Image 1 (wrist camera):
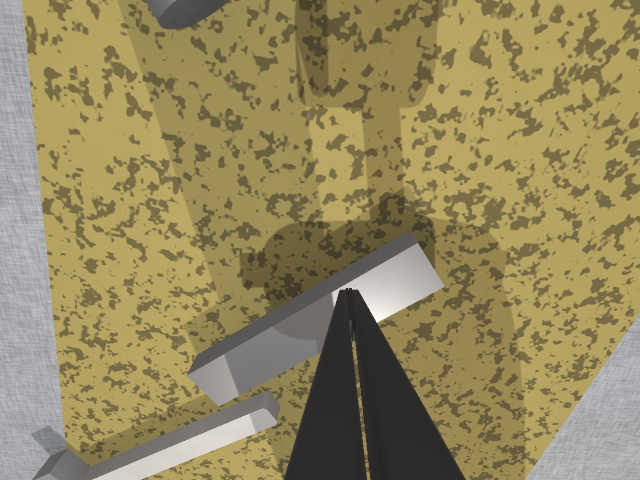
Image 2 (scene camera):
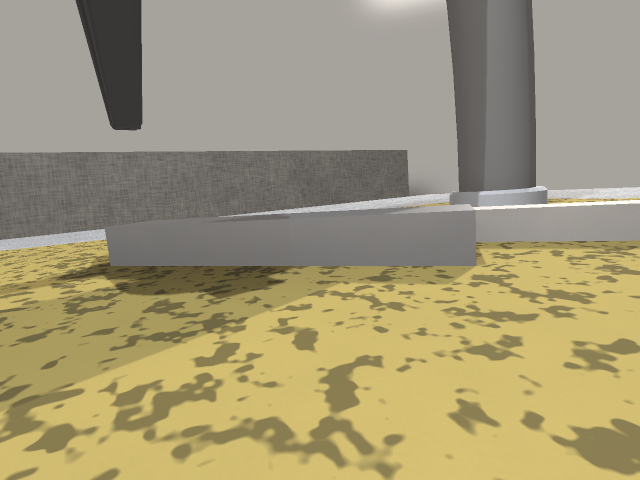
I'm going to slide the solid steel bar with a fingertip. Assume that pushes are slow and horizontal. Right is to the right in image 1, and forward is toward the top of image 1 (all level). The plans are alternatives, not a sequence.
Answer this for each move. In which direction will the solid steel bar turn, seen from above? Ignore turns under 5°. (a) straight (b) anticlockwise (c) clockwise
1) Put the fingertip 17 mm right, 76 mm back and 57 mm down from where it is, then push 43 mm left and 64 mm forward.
b
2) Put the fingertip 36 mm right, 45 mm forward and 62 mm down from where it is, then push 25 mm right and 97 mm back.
c
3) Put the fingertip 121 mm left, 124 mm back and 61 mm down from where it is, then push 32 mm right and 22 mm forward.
a
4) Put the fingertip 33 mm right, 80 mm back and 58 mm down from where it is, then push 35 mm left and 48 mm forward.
b
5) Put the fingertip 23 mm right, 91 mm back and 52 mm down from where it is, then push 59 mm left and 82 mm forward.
b
